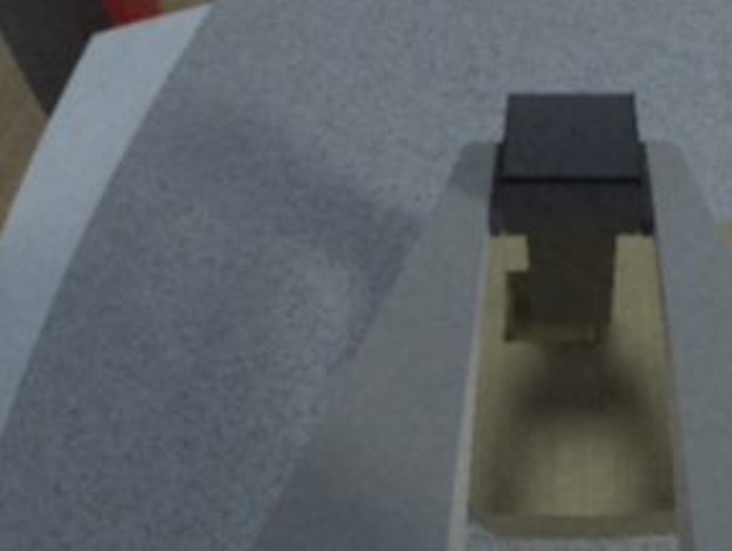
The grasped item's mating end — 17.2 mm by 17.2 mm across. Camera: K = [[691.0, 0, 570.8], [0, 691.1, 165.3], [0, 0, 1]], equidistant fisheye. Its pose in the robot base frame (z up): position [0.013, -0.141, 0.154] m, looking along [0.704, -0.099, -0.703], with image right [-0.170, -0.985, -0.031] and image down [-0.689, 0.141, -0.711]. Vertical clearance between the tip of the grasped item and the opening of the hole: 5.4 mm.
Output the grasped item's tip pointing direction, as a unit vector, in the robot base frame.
[0.00, 0.03, -1.00]
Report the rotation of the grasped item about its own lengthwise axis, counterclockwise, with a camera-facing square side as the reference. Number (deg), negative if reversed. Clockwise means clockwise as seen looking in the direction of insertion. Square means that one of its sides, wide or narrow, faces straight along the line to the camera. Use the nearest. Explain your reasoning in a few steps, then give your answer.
Across its tip, its midline runs from (534, 291) to (610, 291)
Square to the camera, that would run from (534, 291) to (610, 291)
So it's rolled about 0°
=> 0
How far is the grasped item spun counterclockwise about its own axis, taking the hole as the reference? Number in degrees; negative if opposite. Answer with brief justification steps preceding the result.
Across its tip, its midline runs from (534, 291) to (610, 291)
Matched to the hole, that would run from (534, 292) to (610, 291)
So it's rolled about 1° clockwise
=> -1
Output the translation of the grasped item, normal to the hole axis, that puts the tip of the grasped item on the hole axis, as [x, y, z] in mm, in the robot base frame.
[1.2, 5.9, 0.0]
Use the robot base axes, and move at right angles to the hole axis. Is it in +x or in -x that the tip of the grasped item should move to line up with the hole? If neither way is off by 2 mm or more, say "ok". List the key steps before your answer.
Move right ≈ -6.0 mm, along [-0.10, -1.00, 0.00]
Move away from the camera ≈ 0.7 mm, along [1.00, -0.10, 0.00]
x: -6.0 × -0.1 + 0.7 × 1.0 = 1.3 mm
=> ok
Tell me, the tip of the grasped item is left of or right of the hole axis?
right
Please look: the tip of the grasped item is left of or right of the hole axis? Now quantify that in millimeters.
6.0 mm right
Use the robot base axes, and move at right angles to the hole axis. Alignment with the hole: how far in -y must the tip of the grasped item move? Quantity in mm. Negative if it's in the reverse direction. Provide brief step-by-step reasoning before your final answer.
Move right ≈ -6.0 mm, along [-0.10, -1.00, 0.00]
Move away from the camera ≈ 0.7 mm, along [1.00, -0.10, 0.00]
y: -6.0 × -1.0 + 0.7 × -0.1 = 5.9 mm
=> -5.9
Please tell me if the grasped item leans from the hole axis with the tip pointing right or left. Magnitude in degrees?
1 degree left
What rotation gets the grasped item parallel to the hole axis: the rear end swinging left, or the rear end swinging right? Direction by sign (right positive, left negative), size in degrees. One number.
-1
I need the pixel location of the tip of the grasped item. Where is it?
(572, 291)
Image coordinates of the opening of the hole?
(547, 304)
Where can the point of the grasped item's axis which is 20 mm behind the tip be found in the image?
(571, 235)
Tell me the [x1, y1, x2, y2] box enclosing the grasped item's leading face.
[533, 261, 611, 323]
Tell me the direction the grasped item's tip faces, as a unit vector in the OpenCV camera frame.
[0.01, 0.72, 0.70]
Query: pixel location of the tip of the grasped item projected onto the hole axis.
(545, 291)
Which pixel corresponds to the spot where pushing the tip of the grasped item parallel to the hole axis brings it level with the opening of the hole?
(572, 304)
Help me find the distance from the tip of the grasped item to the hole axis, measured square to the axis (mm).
6.0
